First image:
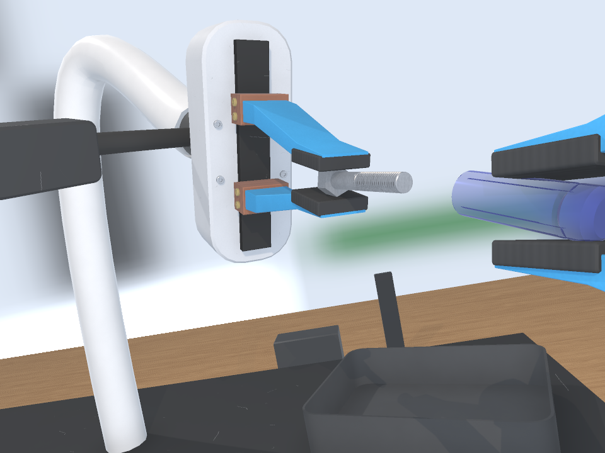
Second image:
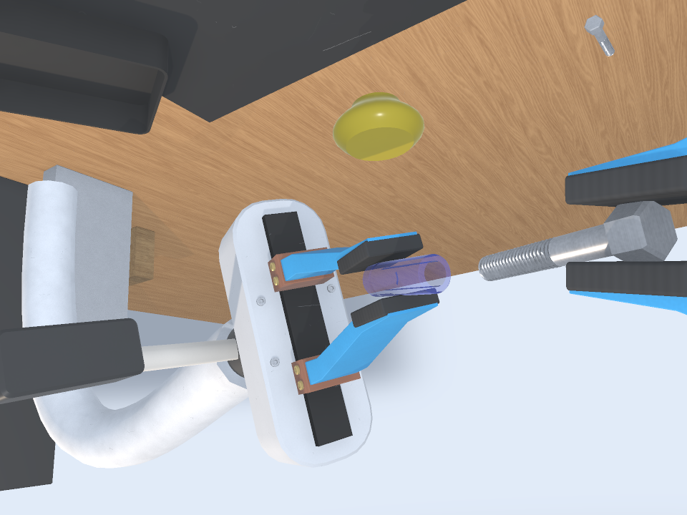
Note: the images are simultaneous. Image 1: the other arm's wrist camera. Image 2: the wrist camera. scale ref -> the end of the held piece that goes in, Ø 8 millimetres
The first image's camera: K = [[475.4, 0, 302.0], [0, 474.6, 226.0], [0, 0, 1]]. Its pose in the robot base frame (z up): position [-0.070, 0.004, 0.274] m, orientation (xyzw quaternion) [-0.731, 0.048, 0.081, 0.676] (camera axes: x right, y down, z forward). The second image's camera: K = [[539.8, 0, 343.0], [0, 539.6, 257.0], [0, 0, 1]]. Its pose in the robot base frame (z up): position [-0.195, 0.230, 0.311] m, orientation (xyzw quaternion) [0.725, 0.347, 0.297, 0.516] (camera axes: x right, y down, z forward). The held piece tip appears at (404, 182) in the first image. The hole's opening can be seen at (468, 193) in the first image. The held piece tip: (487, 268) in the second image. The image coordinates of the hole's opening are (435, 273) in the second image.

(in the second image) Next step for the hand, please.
Tilt the held piece's back end 5° down in the image, pivoting on its leading end. Shift the held piece 1.5 mm farther from the camera. Then push it straight in.

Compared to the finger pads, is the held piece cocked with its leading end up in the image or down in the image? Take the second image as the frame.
Down
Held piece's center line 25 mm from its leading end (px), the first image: (365, 181)
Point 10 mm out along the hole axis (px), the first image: (444, 189)
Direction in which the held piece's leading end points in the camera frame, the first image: [0.45, 0.10, -0.89]
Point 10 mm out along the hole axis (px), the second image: (453, 271)
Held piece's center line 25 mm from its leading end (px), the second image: (552, 253)
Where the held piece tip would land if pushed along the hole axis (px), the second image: (431, 274)
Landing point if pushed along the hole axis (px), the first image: (464, 192)
